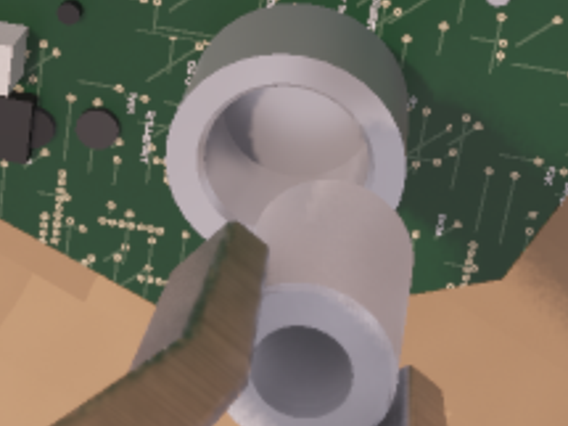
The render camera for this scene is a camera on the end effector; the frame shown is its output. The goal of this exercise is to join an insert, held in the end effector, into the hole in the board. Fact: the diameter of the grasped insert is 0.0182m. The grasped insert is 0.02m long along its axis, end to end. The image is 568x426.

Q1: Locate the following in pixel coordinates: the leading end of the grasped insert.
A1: (332, 254)
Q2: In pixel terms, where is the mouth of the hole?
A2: (285, 164)
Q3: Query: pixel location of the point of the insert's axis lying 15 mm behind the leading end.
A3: (310, 338)
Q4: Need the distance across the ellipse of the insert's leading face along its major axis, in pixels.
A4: 163
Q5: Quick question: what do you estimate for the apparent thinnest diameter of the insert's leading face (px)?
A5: 146
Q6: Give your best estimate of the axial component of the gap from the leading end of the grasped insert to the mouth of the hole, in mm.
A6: 23.1
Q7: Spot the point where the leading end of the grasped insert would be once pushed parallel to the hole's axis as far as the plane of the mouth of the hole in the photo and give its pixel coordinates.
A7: (347, 146)
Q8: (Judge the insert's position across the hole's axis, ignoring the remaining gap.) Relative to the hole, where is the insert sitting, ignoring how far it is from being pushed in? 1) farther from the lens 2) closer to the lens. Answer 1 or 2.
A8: 2
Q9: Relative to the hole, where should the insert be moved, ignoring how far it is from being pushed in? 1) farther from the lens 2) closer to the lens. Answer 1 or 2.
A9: 1
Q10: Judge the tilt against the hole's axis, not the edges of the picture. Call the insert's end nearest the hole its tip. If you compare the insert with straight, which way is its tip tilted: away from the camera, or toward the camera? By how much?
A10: Away from the camera, 3 degrees
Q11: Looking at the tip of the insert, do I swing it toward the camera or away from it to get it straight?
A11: Toward
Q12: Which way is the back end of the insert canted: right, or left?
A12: It's canted left.
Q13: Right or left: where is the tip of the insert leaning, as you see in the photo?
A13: right
